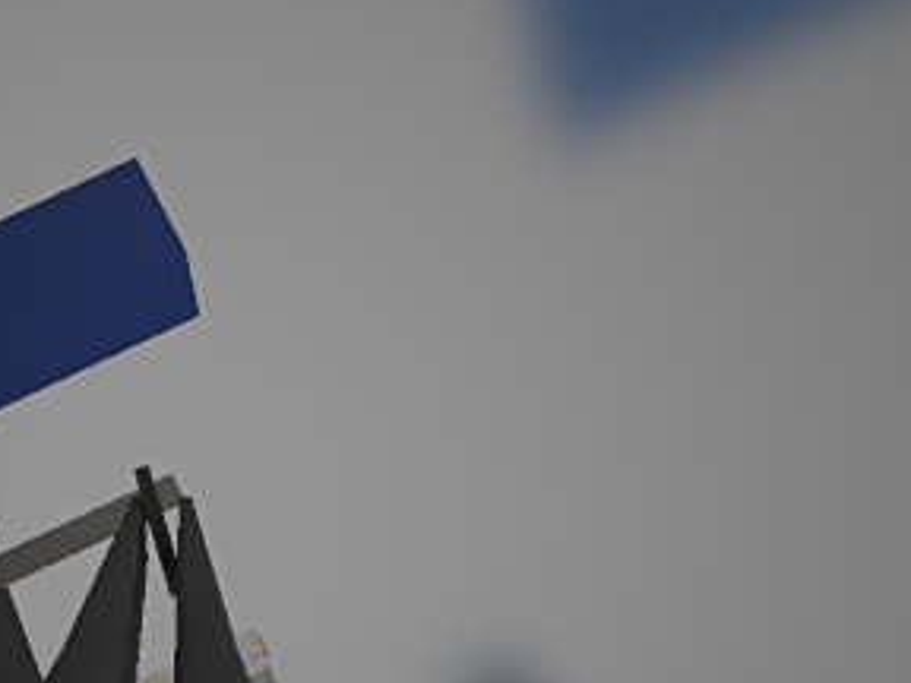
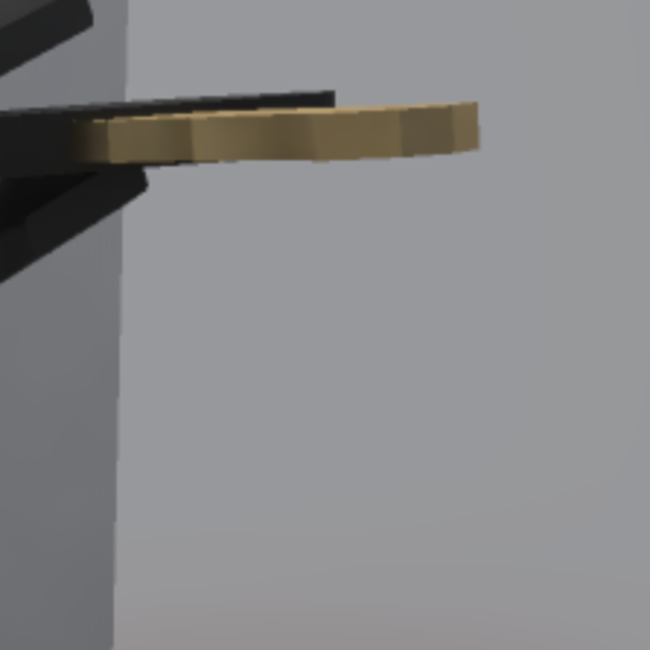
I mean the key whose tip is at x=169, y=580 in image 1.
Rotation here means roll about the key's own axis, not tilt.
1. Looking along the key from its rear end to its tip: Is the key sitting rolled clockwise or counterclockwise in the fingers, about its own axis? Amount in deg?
16 degrees counterclockwise
